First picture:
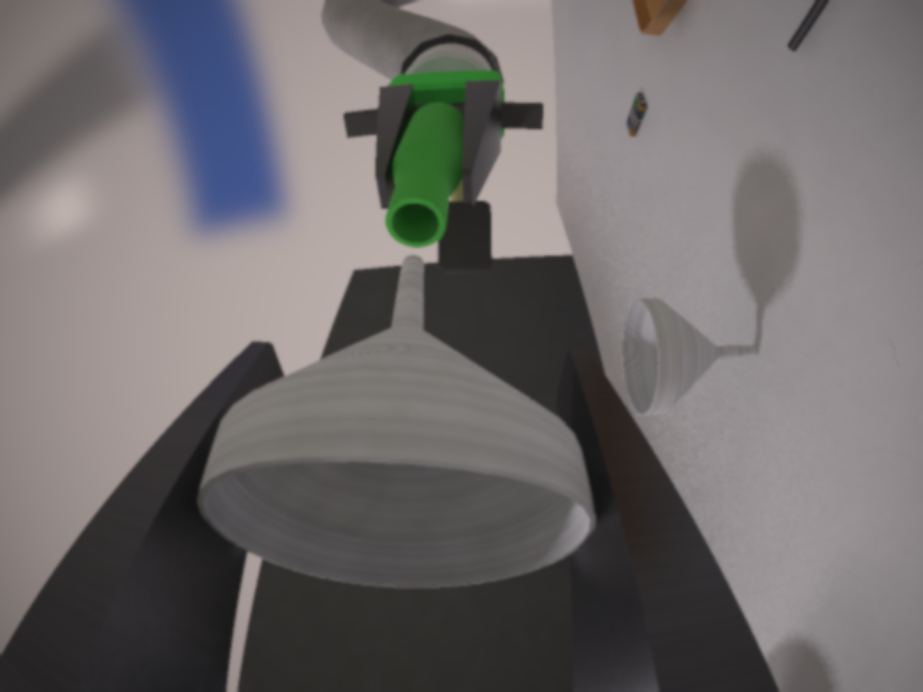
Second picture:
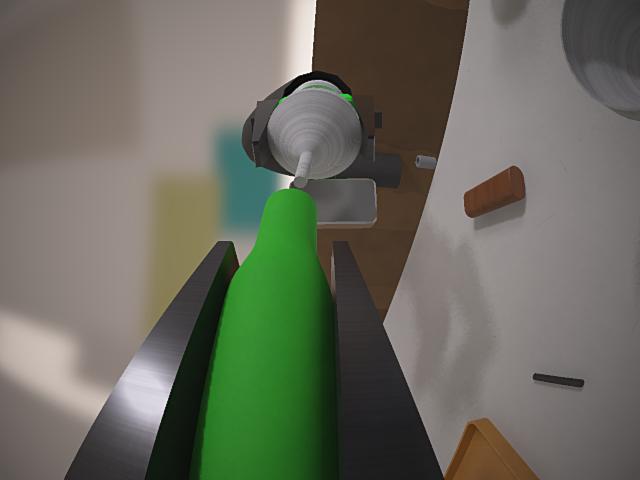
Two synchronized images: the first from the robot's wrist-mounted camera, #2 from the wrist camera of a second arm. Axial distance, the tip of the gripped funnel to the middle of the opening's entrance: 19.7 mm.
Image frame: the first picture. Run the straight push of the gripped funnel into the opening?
No. Swing the gripped funnel's tail end 3° left and 4° farther from the camera, pivoting on its leading end. Then slide it straight in.
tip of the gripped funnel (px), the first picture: (413, 263)
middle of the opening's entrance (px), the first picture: (415, 223)
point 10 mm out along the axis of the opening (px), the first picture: (410, 243)
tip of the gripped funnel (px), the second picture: (300, 182)
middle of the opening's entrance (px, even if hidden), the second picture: (291, 210)
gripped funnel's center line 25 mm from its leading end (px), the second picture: (307, 158)
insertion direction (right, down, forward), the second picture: [0.00, 0.66, -0.75]
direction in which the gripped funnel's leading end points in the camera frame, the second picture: [-0.07, 0.62, -0.78]
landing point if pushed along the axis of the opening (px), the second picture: (296, 211)
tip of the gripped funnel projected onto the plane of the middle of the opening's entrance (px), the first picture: (421, 221)
